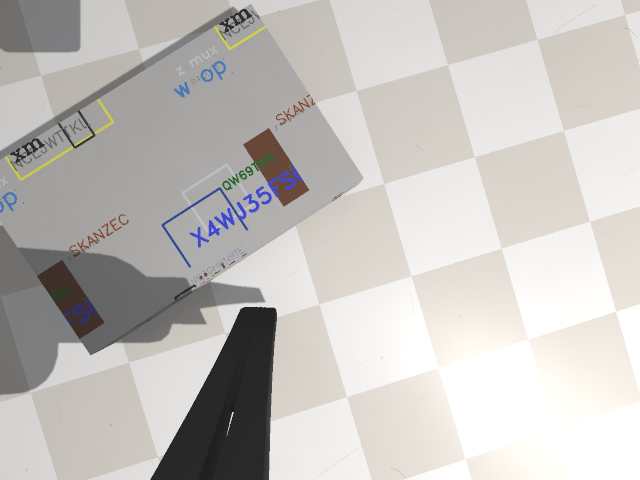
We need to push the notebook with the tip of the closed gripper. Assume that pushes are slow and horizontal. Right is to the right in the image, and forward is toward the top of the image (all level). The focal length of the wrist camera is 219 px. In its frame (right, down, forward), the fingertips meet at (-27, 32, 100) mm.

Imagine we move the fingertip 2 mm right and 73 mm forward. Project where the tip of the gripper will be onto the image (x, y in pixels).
(263, 149)

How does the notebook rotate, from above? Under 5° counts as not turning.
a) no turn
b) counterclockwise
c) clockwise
b

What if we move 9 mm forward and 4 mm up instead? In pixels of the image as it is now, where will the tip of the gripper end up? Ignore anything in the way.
(257, 293)
